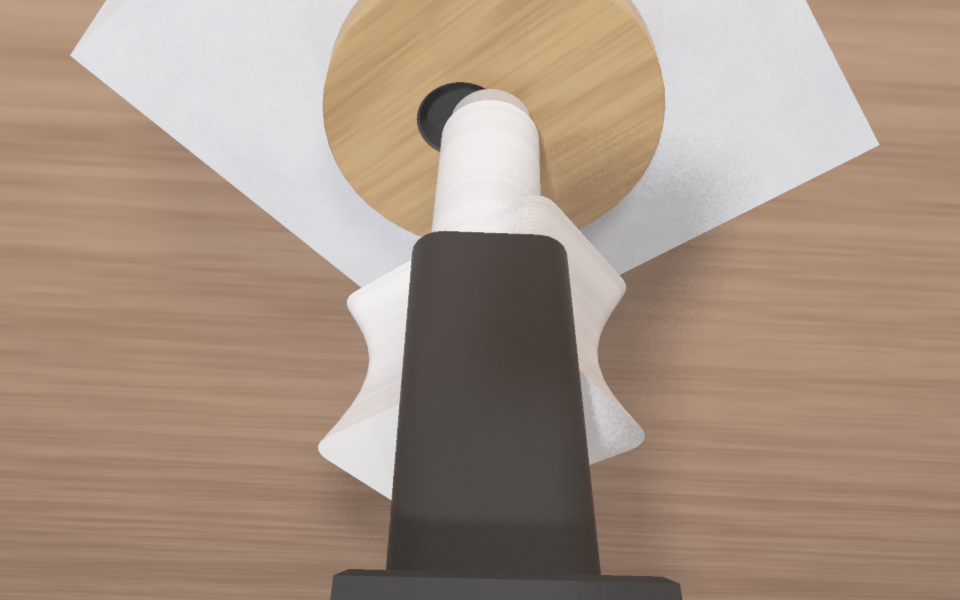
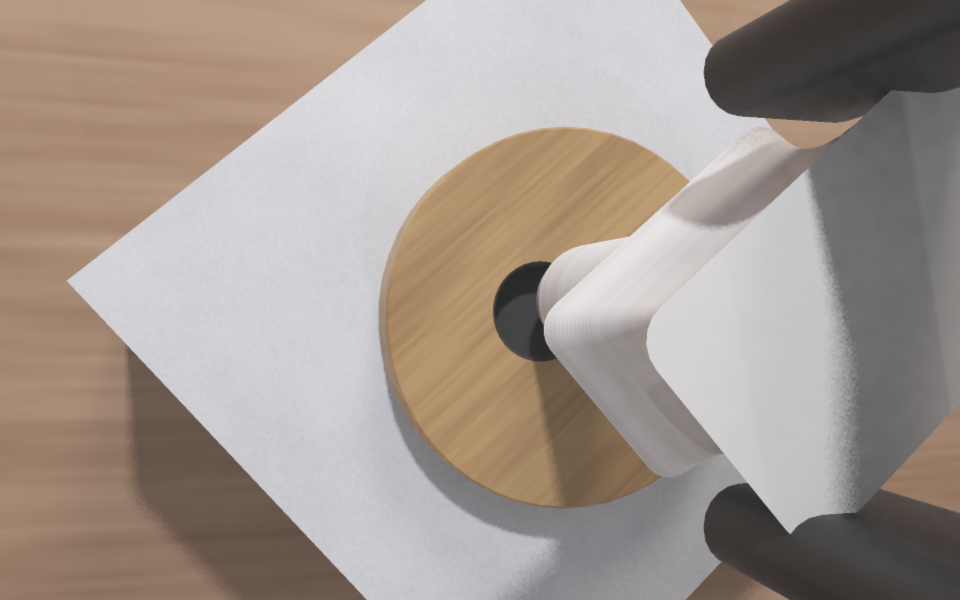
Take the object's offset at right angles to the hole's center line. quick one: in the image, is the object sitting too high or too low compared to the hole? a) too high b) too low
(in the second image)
a
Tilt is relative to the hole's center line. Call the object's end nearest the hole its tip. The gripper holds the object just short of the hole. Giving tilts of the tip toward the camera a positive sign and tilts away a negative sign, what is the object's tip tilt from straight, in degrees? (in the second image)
-2°
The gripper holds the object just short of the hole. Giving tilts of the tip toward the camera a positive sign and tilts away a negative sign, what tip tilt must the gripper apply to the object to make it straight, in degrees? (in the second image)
+2°
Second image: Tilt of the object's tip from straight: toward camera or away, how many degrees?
Away, 2°
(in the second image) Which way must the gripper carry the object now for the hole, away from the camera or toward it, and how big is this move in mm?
Toward the camera, 6 mm.
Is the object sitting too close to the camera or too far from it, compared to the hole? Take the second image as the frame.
Too far
